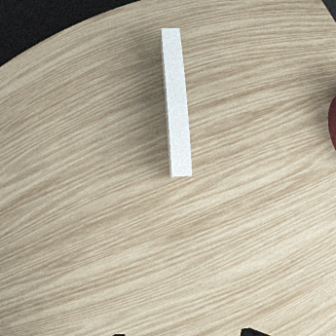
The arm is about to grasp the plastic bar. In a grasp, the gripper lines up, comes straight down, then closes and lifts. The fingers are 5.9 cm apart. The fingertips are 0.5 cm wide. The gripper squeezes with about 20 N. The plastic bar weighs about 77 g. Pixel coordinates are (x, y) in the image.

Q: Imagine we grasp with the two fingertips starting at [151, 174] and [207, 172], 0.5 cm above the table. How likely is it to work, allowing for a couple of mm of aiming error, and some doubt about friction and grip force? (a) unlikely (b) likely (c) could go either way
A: b
